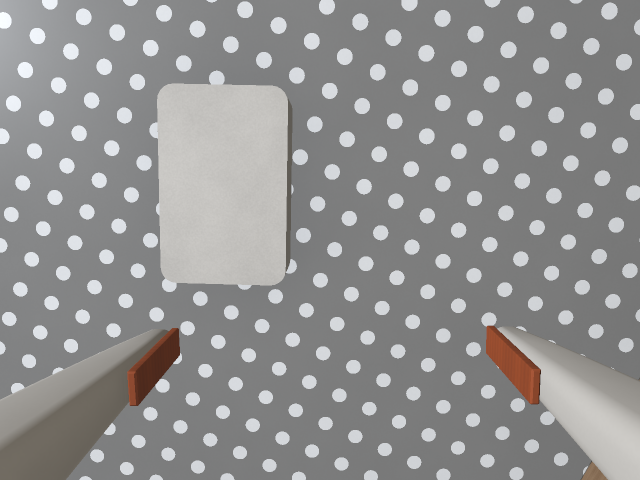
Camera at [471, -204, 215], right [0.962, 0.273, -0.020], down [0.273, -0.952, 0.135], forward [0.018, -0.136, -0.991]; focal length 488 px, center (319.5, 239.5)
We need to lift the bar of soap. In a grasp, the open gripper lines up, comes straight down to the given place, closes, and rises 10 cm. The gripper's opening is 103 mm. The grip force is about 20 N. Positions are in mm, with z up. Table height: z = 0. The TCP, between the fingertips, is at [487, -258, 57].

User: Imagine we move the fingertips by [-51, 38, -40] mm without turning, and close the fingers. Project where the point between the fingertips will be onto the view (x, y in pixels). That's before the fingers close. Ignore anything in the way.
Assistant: [237, 187]

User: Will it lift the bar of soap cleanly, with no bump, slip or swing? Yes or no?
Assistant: Yes

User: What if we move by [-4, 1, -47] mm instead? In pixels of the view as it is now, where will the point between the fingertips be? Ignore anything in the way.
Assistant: [324, 298]
